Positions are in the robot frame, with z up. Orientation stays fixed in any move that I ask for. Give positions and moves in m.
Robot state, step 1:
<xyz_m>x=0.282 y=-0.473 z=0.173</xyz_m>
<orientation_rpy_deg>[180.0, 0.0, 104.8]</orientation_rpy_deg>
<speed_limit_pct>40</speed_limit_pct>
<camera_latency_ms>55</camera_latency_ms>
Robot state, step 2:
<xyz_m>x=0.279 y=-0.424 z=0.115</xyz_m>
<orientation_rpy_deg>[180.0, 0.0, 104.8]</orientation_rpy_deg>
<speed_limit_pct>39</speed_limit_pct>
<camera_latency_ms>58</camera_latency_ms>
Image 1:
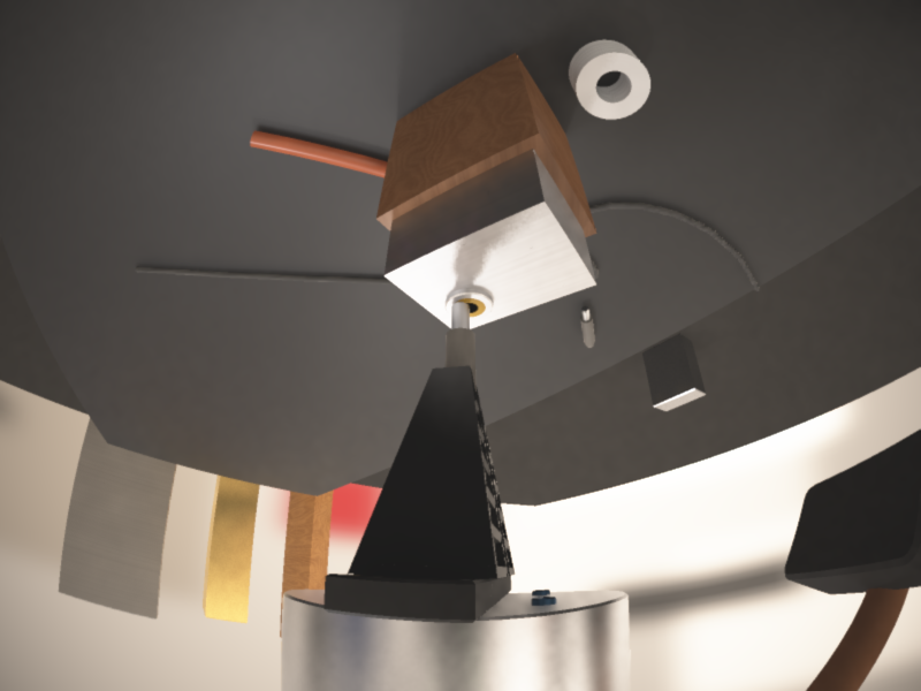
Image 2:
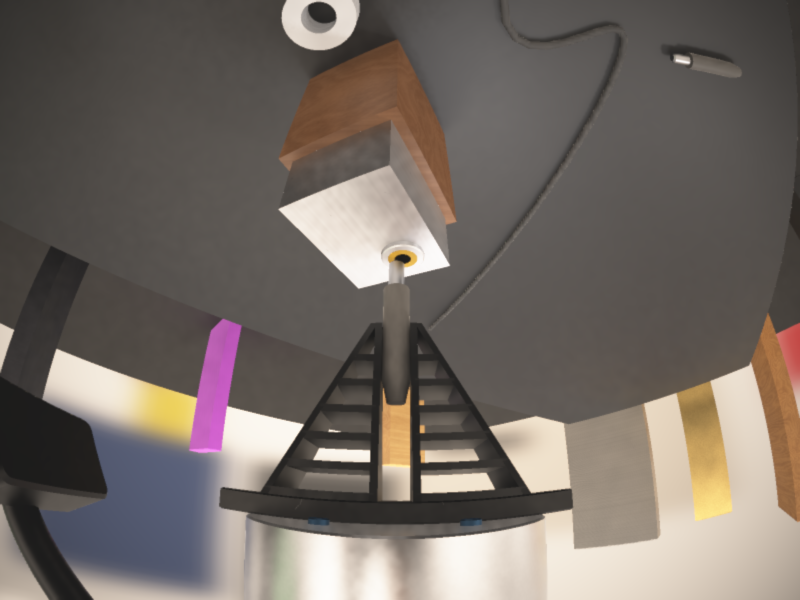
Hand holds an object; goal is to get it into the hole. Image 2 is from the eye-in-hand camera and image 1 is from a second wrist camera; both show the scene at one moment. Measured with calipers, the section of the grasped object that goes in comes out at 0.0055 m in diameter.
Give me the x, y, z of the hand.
x=0.279 y=-0.424 z=0.115

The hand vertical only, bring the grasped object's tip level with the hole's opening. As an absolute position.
x=0.279 y=-0.424 z=0.115
